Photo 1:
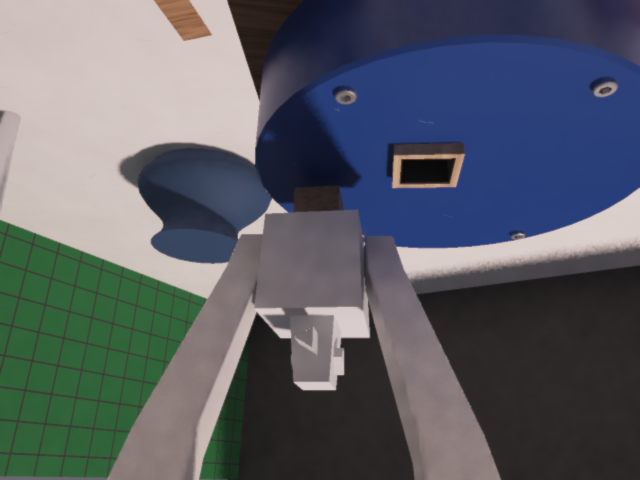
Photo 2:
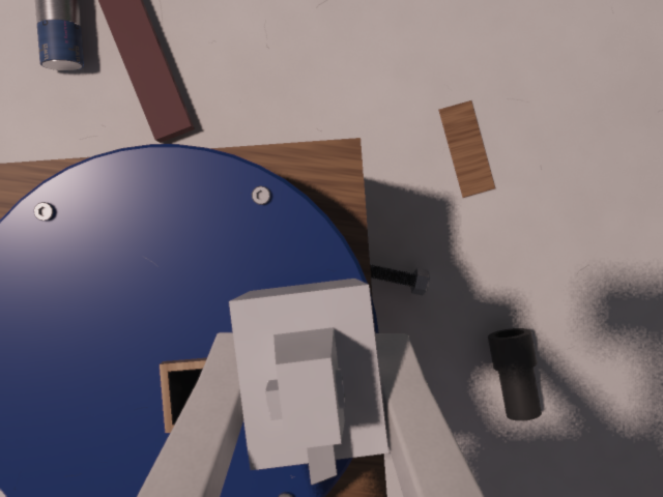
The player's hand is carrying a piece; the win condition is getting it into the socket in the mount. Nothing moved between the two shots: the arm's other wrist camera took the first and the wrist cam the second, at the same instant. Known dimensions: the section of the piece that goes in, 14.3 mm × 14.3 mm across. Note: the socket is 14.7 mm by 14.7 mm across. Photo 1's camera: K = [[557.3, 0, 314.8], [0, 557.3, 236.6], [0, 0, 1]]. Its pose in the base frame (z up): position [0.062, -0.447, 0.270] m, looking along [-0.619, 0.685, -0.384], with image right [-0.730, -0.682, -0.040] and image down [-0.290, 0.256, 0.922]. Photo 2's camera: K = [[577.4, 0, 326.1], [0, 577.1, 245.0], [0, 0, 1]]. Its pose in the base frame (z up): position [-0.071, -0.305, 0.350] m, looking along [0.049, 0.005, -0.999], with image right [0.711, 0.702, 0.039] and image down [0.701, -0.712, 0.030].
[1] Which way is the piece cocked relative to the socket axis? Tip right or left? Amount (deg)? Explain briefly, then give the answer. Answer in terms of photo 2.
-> Tip at x=310, y=338
50 mm back along its center line: x=309, y=387
If it were straight, that would be at x=313, y=386
The difference has a component of 4.2 px left
At about 5.06 px/mm, that's 4.2 / 5.06 = 0.8 mm
Its back end leans asin(0.8 / 50) = 1° that way, so its tip points right
=> Right, 1°
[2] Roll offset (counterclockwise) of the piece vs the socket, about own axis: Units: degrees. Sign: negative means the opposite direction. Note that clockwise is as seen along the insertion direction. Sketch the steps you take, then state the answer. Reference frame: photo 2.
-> Across its tip, its midline runs from x=286, y=341 to x=334, y=335
Matched to the socket, that would run from x=286, y=340 to x=334, y=336
So it's rolled about 2° counterclockwise
=> 2
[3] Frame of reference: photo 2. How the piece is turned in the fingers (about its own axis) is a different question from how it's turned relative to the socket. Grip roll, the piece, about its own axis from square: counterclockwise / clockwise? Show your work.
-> Across its tip, its midline runs from x=286, y=341 to x=334, y=335
Square in the fingers, that would run from x=286, y=338 to x=334, y=338
So it's rolled about 7° counterclockwise
=> Counterclockwise
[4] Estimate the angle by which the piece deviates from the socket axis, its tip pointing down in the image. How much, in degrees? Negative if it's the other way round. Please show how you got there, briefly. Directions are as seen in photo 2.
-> Tip at x=310, y=338
50 mm back along its center line: x=309, y=387
If it were straight, that would be at x=313, y=386
The difference has a component of 0.9 px down in the image
At about 5.02 px/mm, that's 0.9 / 5.02 = 0.2 mm
Its back end leans asin(0.2 / 50) = 0° that way
=> 0
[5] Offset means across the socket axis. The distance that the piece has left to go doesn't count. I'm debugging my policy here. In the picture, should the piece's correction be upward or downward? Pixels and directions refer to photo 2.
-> Downward
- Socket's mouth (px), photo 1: x=426, y=172
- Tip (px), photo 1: x=319, y=196
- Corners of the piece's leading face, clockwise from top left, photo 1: x=295, y=187, x=338, y=185, x=342, y=204, x=302, y=206
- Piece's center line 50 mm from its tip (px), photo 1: x=316, y=348
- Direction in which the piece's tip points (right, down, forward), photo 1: [0.02, -0.92, 0.39]
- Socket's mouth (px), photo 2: x=197, y=395
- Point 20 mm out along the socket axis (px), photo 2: x=182, y=419
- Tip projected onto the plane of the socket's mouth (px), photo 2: x=310, y=337
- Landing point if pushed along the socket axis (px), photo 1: x=319, y=194
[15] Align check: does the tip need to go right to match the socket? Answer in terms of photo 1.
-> Yes
